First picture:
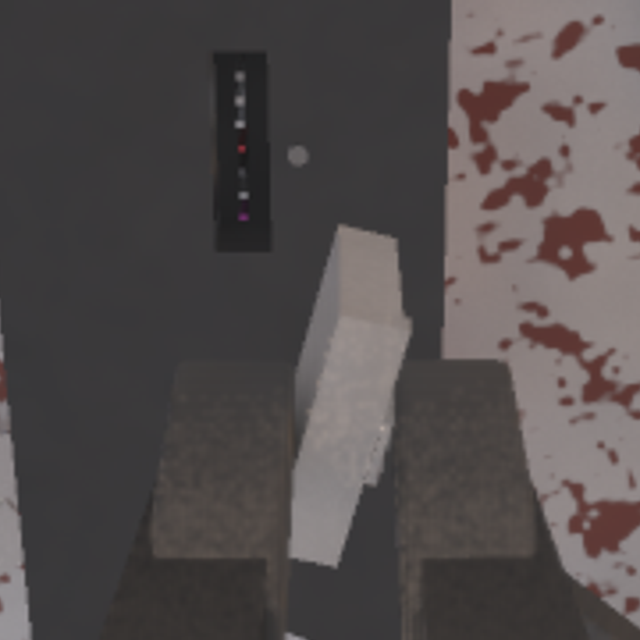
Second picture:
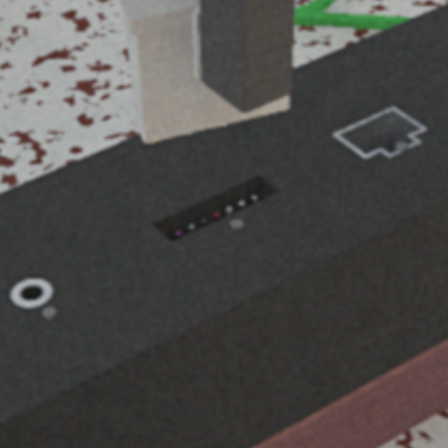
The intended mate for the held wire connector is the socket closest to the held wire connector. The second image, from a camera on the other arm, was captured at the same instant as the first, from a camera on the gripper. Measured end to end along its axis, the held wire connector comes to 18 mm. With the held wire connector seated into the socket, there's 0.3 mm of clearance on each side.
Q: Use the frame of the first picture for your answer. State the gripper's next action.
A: Twist the held wire connector 15° anticlockwise, as seen from its rear end. Move the held wire connector 10 mm to the left and 6 mm nearer to the camera. Then push it straight in.

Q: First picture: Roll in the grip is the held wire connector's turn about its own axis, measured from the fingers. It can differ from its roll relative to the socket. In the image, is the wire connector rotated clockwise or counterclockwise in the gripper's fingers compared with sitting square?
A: clockwise

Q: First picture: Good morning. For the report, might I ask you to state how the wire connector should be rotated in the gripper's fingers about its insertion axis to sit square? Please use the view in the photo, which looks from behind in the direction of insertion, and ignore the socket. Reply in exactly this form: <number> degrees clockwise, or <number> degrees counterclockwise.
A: 15 degrees counterclockwise
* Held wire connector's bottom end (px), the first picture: (336, 334)
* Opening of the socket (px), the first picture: (240, 154)
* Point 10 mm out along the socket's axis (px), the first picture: (235, 195)
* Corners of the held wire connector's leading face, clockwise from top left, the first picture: (338, 223), (395, 236), (334, 438), (280, 426)
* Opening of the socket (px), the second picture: (216, 207)
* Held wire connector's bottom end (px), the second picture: (211, 117)
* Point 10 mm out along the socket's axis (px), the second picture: (215, 155)
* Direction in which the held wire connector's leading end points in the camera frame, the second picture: [0.06, 0.65, 0.76]
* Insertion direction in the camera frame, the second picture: [0.07, 0.65, 0.75]
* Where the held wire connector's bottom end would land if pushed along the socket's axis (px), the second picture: (215, 255)
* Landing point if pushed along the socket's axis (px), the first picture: (336, 217)
